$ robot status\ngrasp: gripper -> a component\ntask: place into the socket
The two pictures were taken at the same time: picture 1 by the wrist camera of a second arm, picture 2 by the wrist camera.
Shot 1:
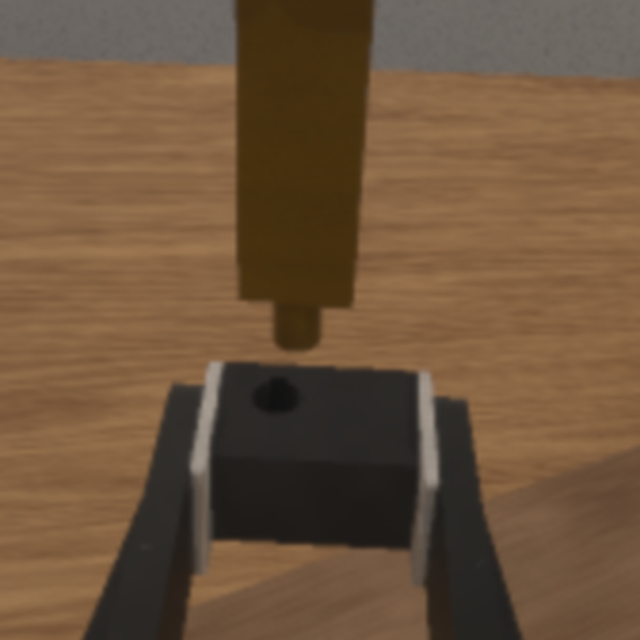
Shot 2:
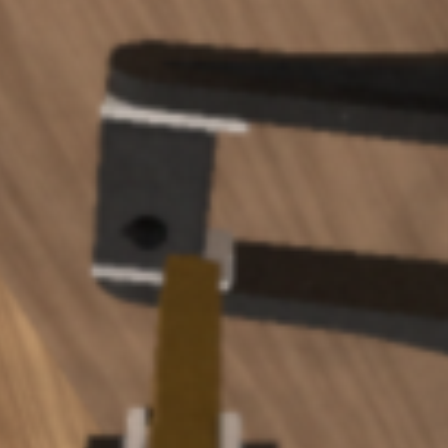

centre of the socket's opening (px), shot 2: (147, 232)
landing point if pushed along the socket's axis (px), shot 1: (293, 433)
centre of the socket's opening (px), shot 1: (276, 397)
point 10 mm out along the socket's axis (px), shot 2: (144, 265)
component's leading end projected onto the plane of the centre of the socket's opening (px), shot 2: (191, 222)
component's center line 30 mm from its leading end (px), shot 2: (184, 392)
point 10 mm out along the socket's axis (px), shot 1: (278, 331)
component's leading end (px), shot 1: (296, 338)
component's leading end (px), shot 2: (189, 269)
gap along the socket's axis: 14.0 mm
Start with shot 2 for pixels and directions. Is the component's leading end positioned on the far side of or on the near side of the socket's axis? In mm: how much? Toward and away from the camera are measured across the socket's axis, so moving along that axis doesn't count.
near side, 2.2 mm
